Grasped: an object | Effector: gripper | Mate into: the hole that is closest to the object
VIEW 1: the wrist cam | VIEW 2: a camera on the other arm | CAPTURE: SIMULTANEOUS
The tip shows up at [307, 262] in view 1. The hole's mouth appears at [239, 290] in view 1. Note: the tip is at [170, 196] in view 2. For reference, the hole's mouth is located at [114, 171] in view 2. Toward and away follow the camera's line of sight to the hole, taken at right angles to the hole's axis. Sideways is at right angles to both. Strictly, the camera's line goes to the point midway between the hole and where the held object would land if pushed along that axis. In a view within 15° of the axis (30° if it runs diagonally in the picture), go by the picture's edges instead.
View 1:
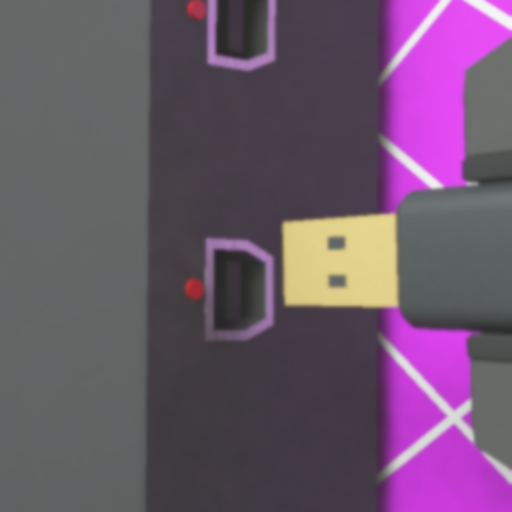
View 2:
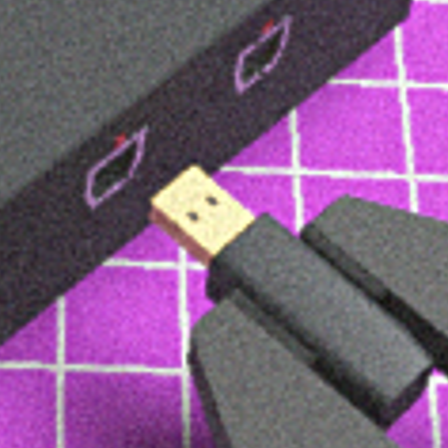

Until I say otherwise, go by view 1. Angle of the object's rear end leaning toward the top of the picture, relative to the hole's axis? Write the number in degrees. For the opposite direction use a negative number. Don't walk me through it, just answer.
0
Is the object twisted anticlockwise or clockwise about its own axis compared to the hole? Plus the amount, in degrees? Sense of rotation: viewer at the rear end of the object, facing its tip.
3° anticlockwise
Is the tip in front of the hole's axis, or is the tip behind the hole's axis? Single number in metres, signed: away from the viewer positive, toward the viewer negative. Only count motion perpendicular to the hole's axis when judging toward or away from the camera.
0.0002
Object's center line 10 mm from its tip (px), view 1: [409, 259]
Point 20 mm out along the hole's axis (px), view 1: [433, 290]
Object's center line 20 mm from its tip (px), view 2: [279, 291]
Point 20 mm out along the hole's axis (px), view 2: [221, 264]
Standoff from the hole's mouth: 0.0079 m
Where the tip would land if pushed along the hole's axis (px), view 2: [128, 161]
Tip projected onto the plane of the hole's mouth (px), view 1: [241, 264]
